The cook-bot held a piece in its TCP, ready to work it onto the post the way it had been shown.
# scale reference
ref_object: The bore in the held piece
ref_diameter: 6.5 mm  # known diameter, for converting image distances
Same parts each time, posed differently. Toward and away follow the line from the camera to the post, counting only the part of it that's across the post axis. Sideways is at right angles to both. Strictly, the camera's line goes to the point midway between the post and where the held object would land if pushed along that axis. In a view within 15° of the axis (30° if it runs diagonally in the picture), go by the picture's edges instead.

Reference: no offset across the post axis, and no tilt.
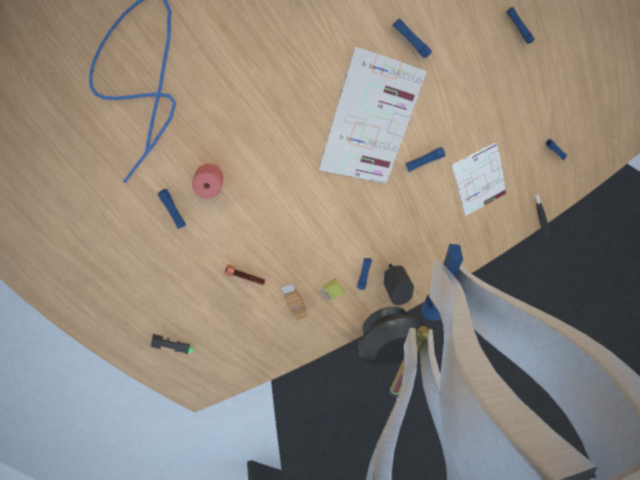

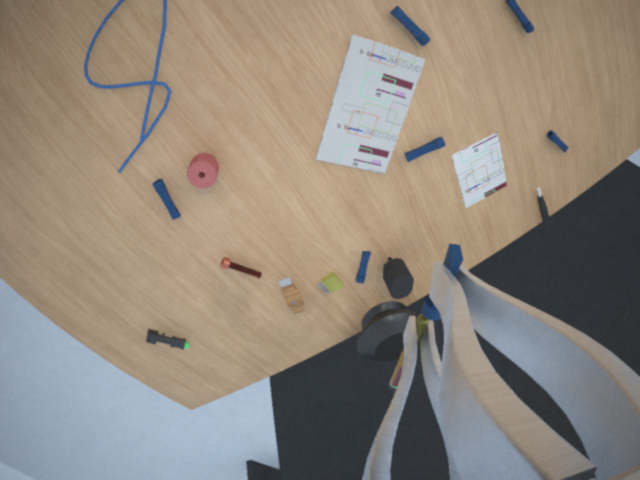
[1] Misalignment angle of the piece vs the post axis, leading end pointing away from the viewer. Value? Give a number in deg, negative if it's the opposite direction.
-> 0

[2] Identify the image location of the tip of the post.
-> (424, 317)

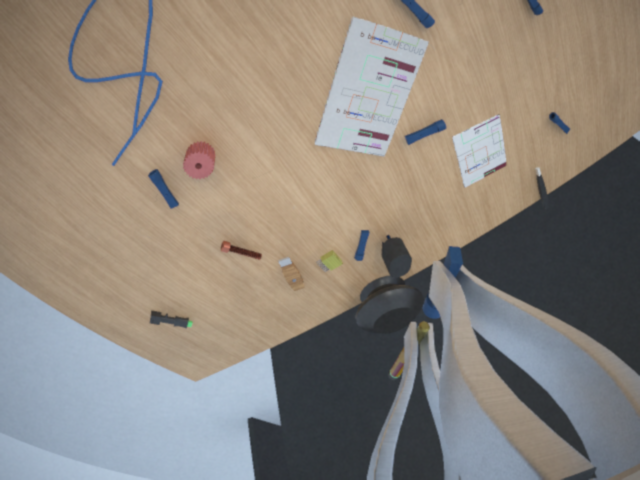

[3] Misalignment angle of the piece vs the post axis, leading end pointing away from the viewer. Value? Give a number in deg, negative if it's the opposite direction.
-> -2

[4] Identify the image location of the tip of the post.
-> (424, 325)
